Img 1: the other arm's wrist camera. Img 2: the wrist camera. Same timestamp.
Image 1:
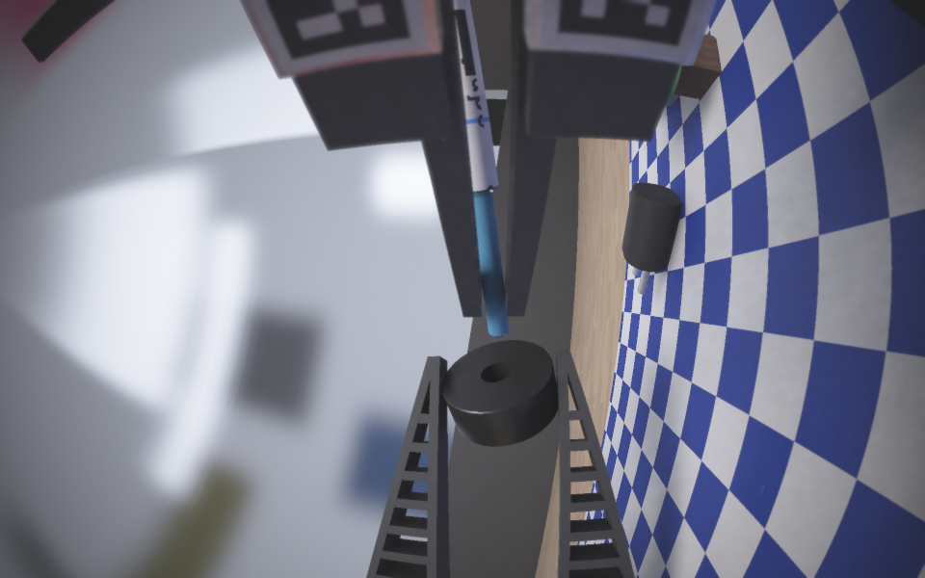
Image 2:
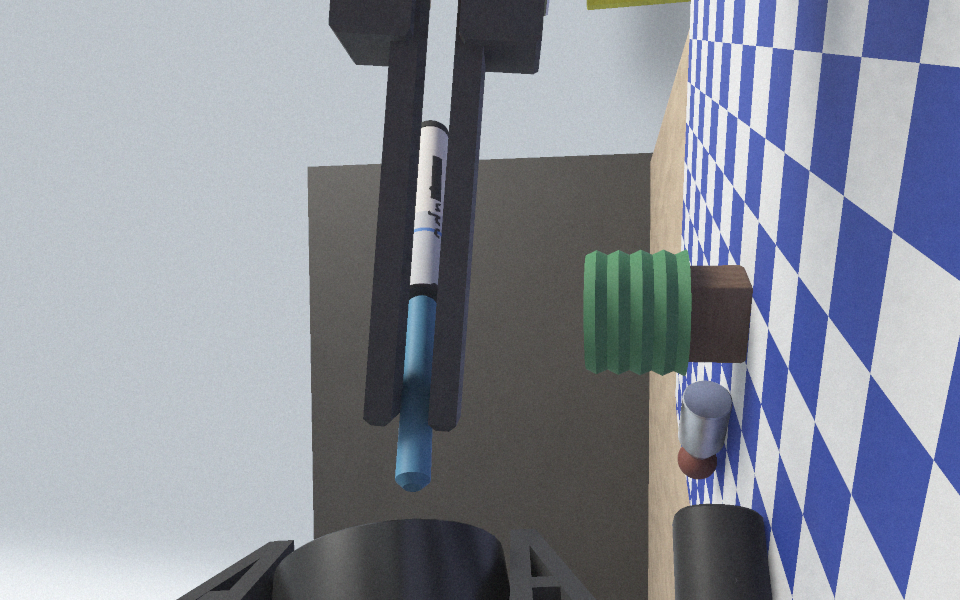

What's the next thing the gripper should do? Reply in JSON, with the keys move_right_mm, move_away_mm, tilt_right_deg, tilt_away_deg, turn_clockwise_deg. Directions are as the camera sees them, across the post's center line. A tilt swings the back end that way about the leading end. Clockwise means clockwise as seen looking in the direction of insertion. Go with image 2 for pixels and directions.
{"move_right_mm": 2.8, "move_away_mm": 0.1, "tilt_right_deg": -8, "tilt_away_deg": 2, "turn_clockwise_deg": 0}
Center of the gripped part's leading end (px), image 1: (495, 372)
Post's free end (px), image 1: (499, 334)
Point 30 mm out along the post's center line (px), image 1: (508, 403)
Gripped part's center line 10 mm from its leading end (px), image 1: (502, 394)
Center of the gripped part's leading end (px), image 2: (391, 568)
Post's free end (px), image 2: (412, 487)
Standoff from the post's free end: 14.8 mm
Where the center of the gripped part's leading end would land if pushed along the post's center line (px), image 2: (397, 487)
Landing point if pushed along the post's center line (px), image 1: (490, 336)
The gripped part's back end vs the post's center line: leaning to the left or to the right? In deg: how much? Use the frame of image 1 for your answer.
8° right
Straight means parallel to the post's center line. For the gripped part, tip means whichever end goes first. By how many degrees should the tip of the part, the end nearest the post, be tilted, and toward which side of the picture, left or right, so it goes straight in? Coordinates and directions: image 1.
8° to the right
